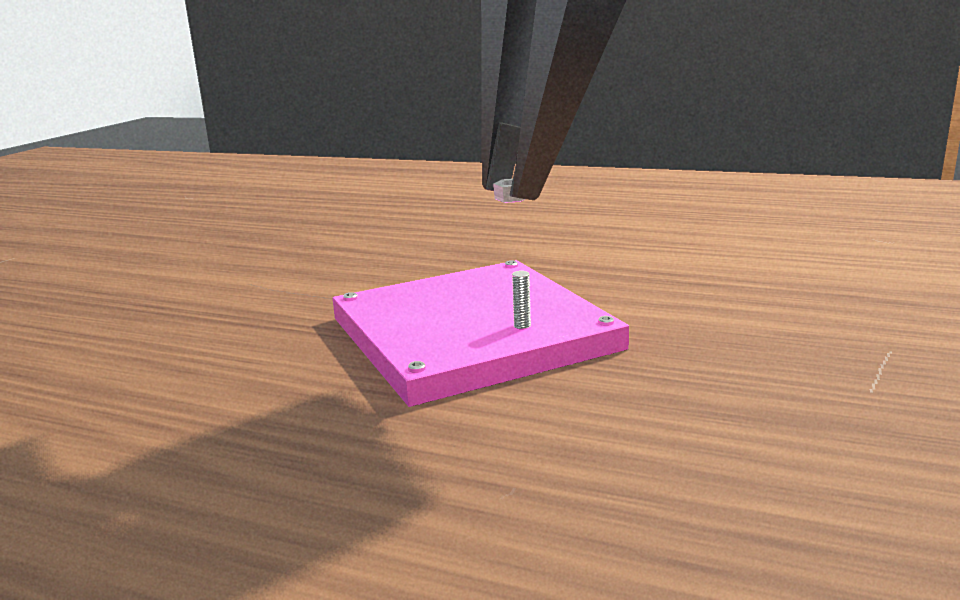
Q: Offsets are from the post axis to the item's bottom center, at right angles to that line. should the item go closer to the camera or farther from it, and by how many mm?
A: farther from the camera, 3.3 mm

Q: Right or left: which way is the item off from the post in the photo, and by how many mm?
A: Left, 1.9 mm
